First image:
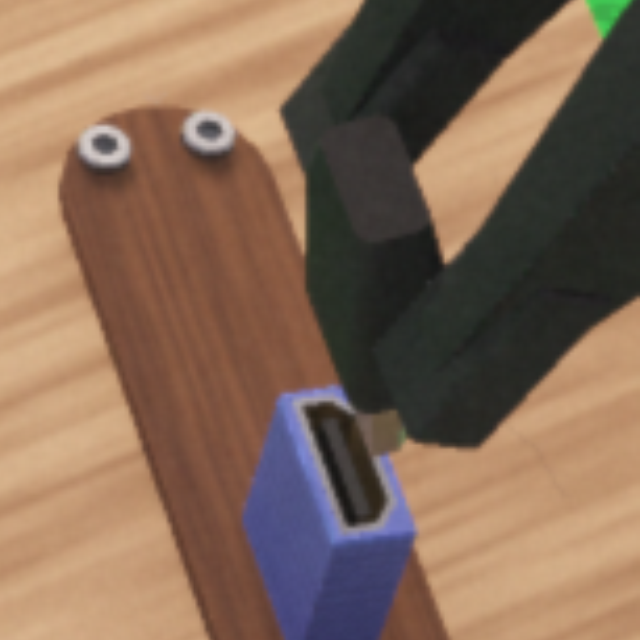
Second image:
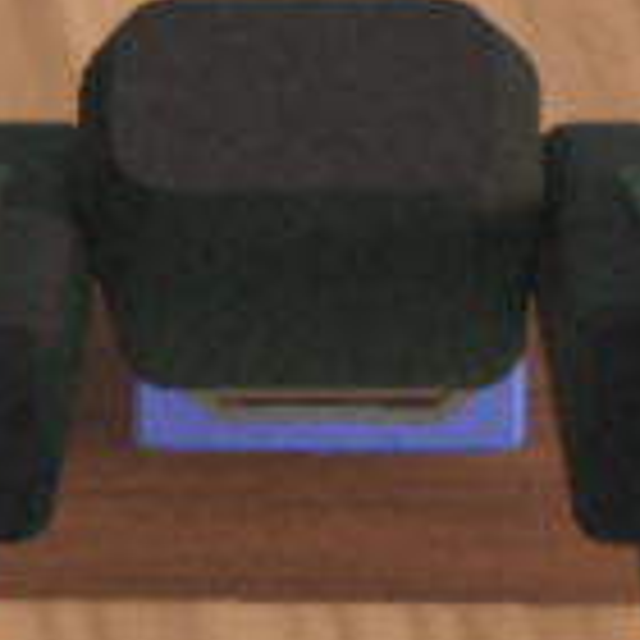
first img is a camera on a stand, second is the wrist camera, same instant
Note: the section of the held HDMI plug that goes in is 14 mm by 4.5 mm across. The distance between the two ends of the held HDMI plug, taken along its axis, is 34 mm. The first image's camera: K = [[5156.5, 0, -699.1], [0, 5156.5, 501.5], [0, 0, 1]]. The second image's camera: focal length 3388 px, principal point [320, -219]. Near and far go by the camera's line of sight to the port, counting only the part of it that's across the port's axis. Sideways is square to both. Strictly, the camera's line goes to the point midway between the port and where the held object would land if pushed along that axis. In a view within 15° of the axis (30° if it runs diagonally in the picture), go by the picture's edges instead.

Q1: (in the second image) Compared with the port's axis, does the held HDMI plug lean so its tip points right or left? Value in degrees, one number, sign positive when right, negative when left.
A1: 1
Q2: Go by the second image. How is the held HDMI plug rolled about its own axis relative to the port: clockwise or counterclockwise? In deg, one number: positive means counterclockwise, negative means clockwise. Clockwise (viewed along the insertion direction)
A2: 0
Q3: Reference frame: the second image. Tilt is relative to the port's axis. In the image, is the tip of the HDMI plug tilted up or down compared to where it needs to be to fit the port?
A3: down
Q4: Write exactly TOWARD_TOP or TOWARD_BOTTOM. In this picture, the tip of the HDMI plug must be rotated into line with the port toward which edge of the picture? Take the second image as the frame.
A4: TOWARD_TOP
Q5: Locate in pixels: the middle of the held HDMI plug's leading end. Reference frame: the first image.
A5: [371, 392]
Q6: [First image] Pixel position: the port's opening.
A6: [348, 462]
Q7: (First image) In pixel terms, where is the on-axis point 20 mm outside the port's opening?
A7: [390, 334]
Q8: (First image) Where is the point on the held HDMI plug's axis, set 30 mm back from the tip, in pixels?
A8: [374, 207]
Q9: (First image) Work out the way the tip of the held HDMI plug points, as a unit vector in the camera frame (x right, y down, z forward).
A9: [0.16, 0.52, 0.84]
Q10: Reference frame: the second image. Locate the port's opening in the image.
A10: [328, 354]
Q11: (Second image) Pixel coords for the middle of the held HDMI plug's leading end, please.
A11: [327, 344]
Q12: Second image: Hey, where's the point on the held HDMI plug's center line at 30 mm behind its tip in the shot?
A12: [307, 131]
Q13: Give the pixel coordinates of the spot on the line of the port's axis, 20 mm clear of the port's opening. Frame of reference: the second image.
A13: [326, 333]
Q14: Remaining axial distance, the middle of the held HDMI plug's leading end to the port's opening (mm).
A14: 11.1 mm
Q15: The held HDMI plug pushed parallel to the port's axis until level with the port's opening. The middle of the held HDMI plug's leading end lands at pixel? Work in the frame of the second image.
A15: [328, 355]
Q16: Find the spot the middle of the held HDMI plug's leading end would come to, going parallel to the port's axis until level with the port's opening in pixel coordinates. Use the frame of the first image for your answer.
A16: [348, 462]
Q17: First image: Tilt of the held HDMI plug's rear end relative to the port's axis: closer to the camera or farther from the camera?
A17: closer
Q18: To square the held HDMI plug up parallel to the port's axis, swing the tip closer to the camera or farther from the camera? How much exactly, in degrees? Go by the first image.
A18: closer, 7 degrees
